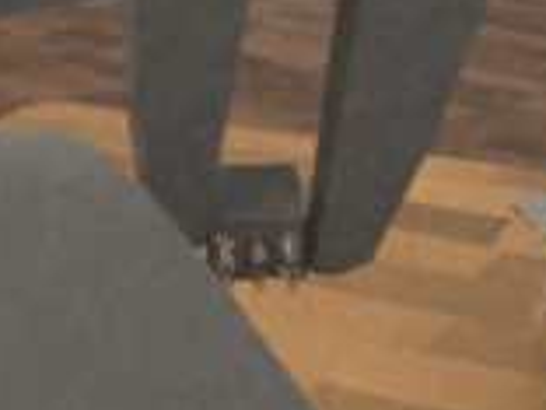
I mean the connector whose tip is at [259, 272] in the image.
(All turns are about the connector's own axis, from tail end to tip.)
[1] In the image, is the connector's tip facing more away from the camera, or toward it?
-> toward
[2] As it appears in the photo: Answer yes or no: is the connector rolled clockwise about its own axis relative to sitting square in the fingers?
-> no
